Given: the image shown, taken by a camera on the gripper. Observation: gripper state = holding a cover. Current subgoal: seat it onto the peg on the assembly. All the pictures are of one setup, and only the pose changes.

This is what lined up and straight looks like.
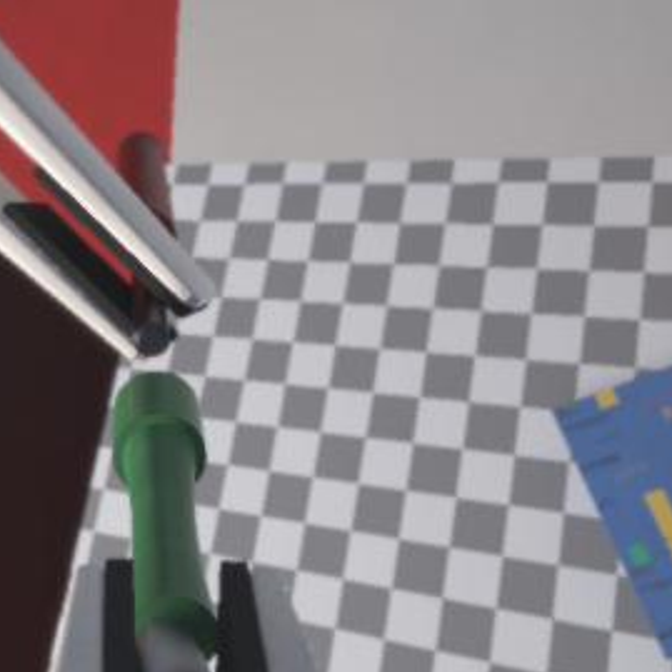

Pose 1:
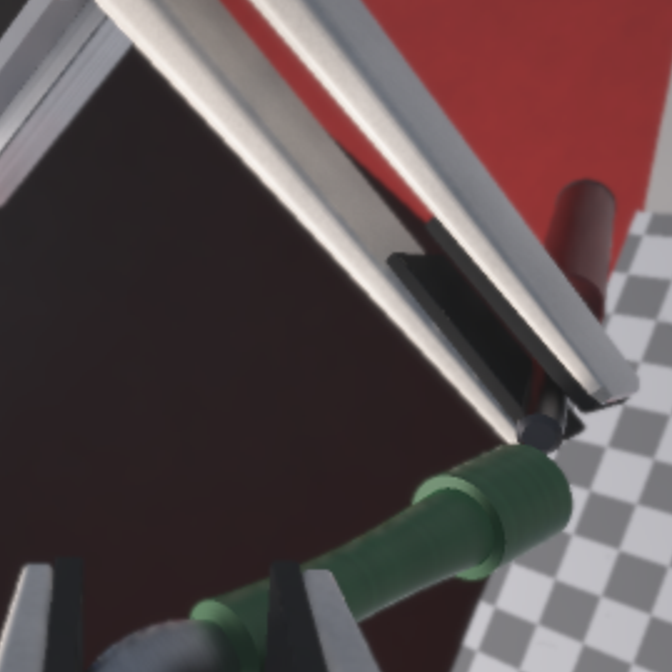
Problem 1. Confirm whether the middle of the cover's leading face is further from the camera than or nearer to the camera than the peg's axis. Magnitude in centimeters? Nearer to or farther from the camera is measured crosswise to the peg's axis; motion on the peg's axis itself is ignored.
0.2 cm nearer
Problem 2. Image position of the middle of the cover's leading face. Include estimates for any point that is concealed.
(526, 491)
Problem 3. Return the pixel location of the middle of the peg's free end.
(538, 437)

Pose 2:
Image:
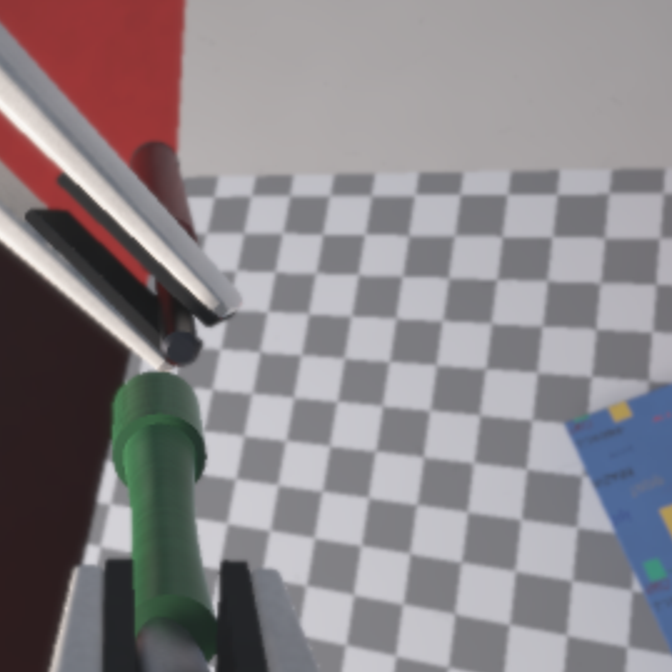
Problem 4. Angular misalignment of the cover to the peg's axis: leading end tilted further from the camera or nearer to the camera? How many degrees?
0.7° nearer
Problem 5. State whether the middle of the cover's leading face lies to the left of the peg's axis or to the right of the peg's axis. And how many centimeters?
0.4 cm left
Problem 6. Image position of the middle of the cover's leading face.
(156, 409)
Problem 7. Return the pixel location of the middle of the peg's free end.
(180, 351)

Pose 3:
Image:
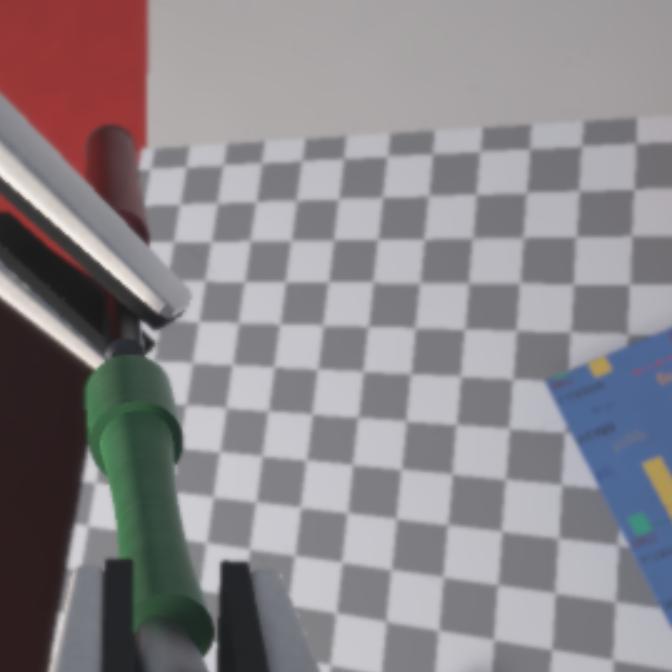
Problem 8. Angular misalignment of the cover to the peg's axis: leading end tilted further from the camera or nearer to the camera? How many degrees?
1.7° nearer
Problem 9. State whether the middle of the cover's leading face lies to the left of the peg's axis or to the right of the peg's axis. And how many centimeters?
0.0 cm
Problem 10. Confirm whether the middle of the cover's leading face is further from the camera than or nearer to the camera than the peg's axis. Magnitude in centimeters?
0.1 cm nearer
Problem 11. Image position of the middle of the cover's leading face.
(128, 393)
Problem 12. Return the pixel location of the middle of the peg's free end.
(125, 359)
